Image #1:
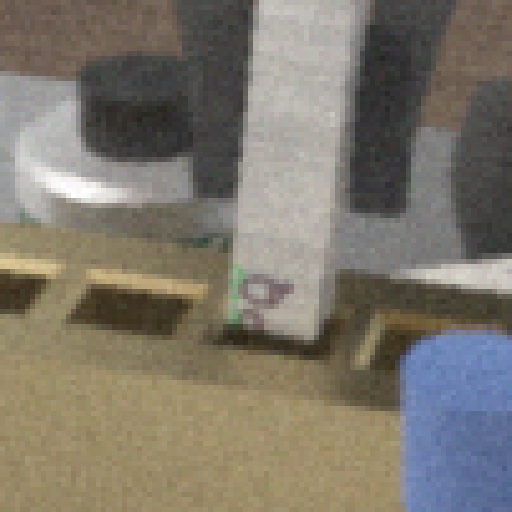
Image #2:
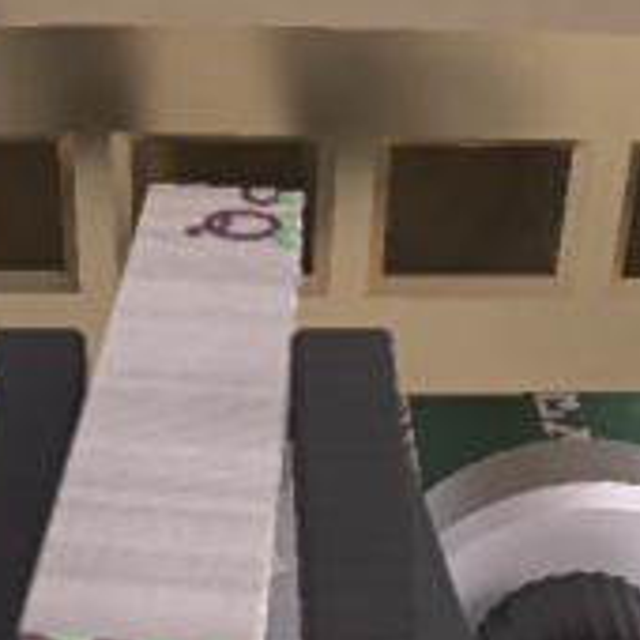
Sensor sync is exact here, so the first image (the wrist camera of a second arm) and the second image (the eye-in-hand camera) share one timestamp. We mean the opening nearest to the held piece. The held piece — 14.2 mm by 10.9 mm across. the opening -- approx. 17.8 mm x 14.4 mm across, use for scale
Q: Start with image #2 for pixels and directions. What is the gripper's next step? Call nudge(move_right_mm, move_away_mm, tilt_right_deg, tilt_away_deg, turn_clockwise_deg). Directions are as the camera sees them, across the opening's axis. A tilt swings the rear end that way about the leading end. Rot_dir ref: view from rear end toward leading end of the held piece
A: nudge(-0.2, -1.6, 5, -1, 0)
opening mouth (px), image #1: [278, 324]
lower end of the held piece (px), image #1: [279, 314]
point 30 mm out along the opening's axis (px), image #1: [280, 153]
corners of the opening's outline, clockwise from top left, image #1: [236, 294], [343, 310], [321, 356], [210, 339]
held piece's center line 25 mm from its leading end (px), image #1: [295, 174]
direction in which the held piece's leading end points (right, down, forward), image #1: [-0.12, 0.88, 0.46]
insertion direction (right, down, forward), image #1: [-0.04, 0.89, 0.46]
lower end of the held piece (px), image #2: [225, 237]
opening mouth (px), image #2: [223, 218]
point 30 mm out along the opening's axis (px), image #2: [218, 405]
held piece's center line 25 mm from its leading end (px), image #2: [196, 394]
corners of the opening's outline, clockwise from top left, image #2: [128, 148], [319, 151], [314, 283], [132, 281]
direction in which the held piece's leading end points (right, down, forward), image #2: [0.12, -0.50, 0.86]
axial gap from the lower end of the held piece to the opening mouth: 1 mm
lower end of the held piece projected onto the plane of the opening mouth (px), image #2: [225, 233]
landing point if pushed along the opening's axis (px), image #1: [279, 319]

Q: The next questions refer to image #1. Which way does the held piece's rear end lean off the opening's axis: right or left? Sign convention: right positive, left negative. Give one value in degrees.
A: 5

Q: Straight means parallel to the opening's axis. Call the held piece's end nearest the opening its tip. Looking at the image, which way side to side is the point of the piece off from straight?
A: Left

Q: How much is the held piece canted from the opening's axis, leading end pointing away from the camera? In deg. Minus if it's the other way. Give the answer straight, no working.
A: 0
